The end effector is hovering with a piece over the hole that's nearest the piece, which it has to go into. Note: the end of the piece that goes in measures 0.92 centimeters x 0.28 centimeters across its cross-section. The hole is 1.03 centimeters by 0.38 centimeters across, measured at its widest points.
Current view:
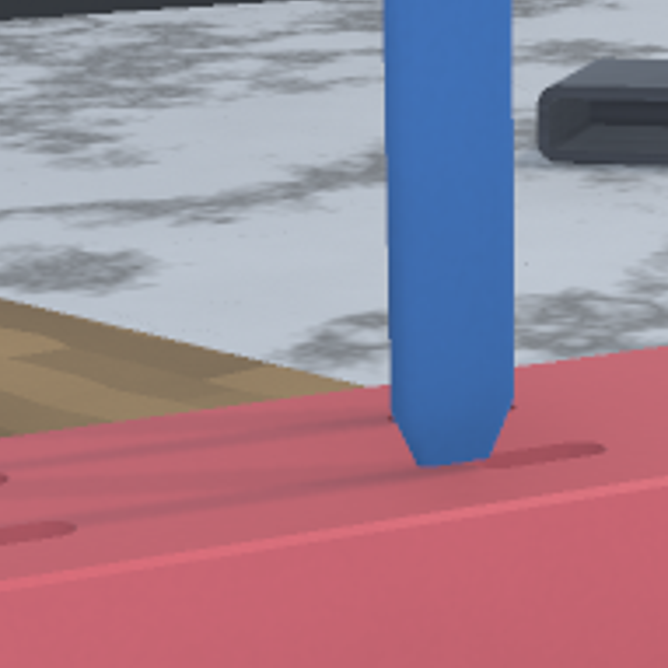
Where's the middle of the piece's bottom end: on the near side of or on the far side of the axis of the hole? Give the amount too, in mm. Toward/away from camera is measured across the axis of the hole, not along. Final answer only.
near side, 3.4 mm
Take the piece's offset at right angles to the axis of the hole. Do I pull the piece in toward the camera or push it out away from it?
Push it out away from the camera, 3.4 mm.
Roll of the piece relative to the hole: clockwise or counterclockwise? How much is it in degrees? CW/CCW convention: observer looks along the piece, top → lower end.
0 degrees
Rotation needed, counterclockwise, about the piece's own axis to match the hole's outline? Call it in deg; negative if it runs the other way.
0
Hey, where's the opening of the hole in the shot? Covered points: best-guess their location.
(539, 455)
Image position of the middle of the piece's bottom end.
(453, 460)
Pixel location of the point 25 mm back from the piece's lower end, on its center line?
(449, 93)
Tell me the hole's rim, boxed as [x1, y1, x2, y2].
[472, 442, 605, 468]
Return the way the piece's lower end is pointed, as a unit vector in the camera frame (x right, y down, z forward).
[0.02, 0.93, 0.37]
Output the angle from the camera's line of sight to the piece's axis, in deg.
75 degrees
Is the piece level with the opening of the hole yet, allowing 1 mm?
yes
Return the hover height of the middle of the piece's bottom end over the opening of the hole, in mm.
0.6 mm
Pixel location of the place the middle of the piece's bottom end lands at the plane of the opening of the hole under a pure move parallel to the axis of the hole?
(453, 469)
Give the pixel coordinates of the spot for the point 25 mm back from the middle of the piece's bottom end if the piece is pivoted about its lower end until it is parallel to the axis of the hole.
(449, 93)
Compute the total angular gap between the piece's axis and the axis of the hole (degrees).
0 degrees
